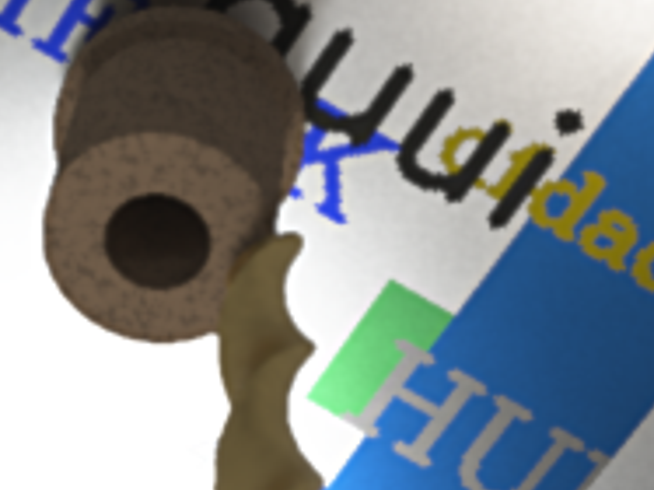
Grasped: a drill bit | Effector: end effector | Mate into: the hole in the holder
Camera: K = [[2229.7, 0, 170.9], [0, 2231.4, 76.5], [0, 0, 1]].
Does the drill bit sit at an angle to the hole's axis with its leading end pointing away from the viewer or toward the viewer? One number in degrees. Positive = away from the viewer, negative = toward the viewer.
3.1
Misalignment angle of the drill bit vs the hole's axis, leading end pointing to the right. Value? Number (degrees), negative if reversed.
-2.6
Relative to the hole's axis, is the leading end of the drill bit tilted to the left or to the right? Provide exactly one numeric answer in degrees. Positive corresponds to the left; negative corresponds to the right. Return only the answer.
2.6
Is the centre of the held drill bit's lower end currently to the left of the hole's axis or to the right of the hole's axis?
right
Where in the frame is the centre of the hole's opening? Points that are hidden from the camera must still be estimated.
[157, 242]
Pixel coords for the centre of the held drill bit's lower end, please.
[264, 261]
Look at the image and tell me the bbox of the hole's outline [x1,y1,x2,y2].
[103, 192, 211, 290]
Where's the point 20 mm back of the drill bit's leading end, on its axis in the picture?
[266, 360]
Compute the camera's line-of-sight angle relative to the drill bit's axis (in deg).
24.6
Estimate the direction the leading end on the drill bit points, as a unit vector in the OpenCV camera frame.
[0.03, -0.34, 0.94]
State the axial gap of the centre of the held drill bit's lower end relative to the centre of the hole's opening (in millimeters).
1.4
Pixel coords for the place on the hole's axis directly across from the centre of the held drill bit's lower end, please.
[155, 248]
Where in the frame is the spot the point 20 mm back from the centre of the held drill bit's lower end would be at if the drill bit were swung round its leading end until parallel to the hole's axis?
[254, 370]
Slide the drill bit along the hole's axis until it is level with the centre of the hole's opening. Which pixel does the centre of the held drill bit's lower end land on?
[265, 254]
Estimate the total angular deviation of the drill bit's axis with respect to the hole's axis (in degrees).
4.0
